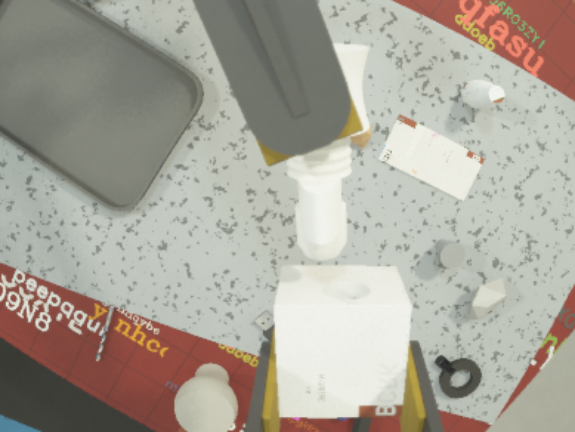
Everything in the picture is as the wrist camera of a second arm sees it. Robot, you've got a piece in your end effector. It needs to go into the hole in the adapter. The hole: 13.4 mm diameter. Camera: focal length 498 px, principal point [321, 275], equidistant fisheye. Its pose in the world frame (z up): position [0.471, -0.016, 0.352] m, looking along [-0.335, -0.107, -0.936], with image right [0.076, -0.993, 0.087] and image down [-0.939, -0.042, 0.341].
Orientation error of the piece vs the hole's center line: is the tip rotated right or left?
right
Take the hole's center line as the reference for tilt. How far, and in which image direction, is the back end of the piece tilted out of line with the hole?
2° to the left
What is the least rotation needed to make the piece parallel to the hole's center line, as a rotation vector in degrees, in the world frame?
[-1, 9, -3]
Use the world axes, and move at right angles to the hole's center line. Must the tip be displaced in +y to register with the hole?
no
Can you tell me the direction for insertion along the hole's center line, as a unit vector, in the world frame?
[-1.00, -0.08, -0.02]
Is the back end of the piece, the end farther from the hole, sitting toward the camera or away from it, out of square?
Toward the camera
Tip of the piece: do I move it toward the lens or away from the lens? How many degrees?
Toward the lens, 10°
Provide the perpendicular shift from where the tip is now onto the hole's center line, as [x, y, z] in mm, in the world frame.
[0.5, -6.8, -0.2]
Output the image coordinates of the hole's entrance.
[346, 289]
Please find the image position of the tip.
[322, 251]
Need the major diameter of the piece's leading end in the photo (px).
36 px
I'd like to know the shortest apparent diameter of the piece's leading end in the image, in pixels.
17 px
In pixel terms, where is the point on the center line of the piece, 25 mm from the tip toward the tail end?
[319, 162]
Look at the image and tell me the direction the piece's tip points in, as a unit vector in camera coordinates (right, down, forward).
[0.03, 0.86, 0.51]
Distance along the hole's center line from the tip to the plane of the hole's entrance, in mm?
11.7 mm
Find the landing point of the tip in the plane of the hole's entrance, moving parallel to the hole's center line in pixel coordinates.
[322, 291]
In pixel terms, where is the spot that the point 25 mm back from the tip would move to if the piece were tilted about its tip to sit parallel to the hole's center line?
[322, 158]
